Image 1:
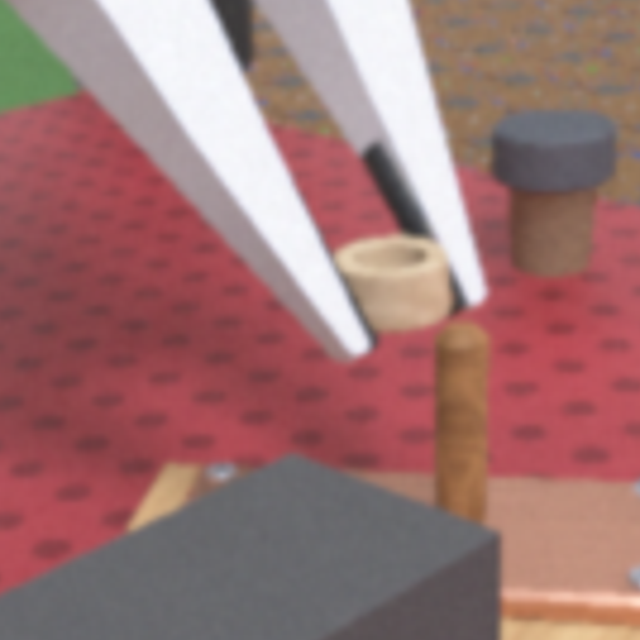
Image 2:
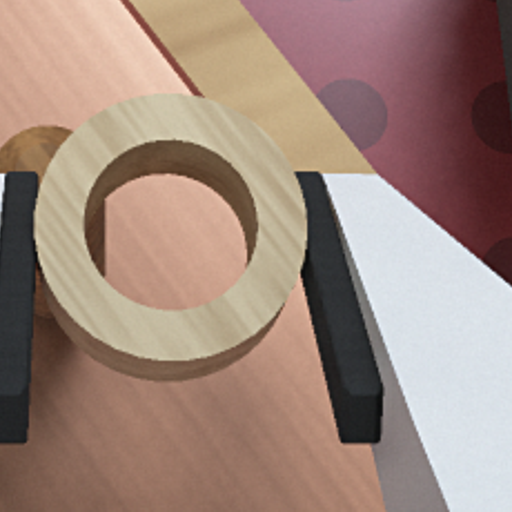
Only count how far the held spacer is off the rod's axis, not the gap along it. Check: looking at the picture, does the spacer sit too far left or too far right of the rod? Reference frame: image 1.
Too far left

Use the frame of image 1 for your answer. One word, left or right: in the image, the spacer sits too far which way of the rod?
left

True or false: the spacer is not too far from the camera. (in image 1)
True

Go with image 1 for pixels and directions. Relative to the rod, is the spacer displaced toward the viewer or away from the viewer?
Toward the viewer
